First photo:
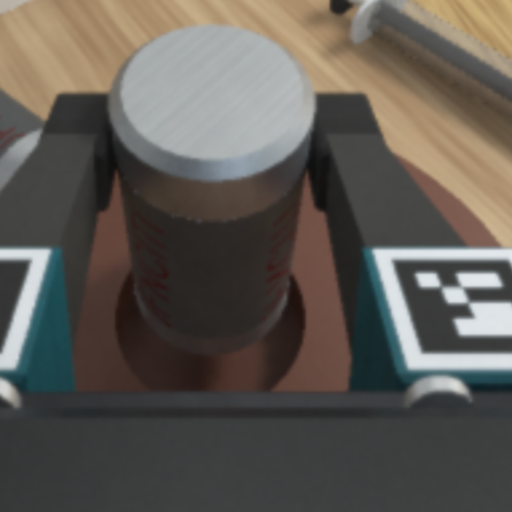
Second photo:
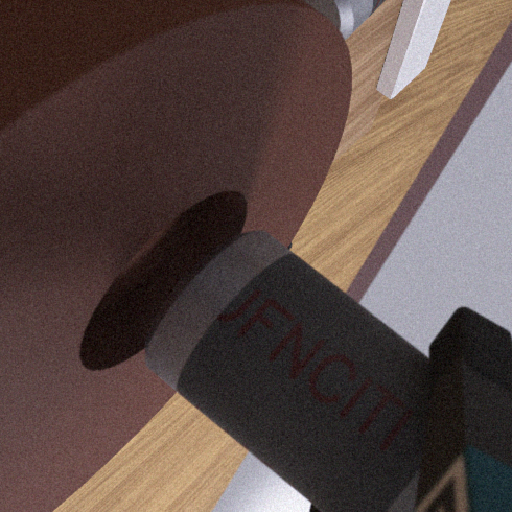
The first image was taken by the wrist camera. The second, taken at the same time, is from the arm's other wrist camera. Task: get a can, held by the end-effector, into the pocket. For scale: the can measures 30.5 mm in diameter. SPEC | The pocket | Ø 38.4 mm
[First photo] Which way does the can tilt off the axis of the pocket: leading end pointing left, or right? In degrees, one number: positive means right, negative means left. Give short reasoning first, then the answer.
Leading end at x=211, y=283
50 mm back along its center line: x=211, y=124
If it were straight, that would be at x=211, y=123
The difference has a component of 0.1 px right
At about 6.48 px/mm, that's 0.1 / 6.48 = 0.0 mm
Its back end leans asin(0.0 / 50) = 0° that way
=> 0
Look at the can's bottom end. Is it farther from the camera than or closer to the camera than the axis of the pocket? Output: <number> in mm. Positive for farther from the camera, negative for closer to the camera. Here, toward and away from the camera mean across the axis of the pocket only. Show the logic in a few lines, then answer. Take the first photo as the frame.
The first photo: leading end at x=211, y=283, pocket at x=210, y=311
The second photo: leading end at x=202, y=292, pocket at x=171, y=280
Let g be the gap along the axis, d the offset away from the first photo's camera, and s the offset to the right in the first photo
s ≈ 0.2 mm
In the first photo it looks 5.2 mm out along the axis: 0.44 g + 0.9 d = 5.2
In the second photo it looks 5.5 mm out along the axis: 0.95 g + 0.27 d + 0.18 s = 5.5
Solving: g = 4.8 mm, d = 3.4 mm
=> 3.4
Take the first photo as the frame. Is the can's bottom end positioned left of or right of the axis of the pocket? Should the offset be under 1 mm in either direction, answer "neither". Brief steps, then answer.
Leading end at x=211, y=283, pocket at x=210, y=311
Gap along the axis ≈ 4.7 mm
Pushed straight in, it lands at x=211, y=294
Its miss has a component of 1.2 px right
Scale that way ≈ 4.91 px/mm
Offset = 1.2 / 4.91 = 0.2 mm
=> neither
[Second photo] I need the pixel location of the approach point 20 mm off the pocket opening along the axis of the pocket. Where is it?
x=260, y=352
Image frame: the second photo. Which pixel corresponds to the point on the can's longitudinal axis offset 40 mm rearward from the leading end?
x=381, y=436
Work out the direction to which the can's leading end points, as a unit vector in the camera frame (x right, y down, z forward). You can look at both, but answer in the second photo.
[-0.79, -0.60, 0.12]
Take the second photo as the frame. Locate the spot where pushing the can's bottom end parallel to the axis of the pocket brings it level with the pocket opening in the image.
x=182, y=276
